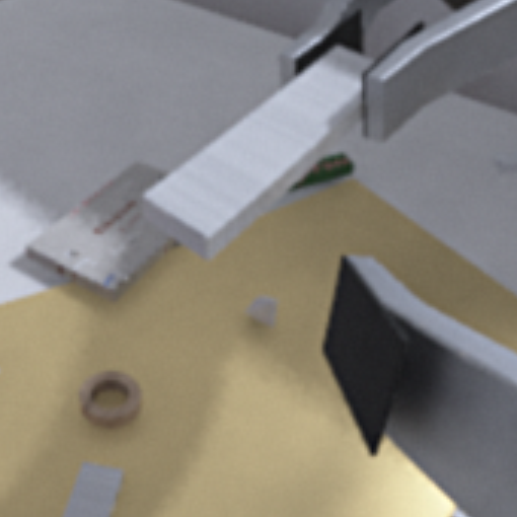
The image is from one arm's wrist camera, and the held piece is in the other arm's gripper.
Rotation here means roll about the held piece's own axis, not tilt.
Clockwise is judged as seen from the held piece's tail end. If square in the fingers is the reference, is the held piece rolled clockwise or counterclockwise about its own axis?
counterclockwise
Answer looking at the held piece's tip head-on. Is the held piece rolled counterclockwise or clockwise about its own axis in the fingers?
clockwise
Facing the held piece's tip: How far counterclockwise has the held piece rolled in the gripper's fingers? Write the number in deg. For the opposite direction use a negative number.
-10
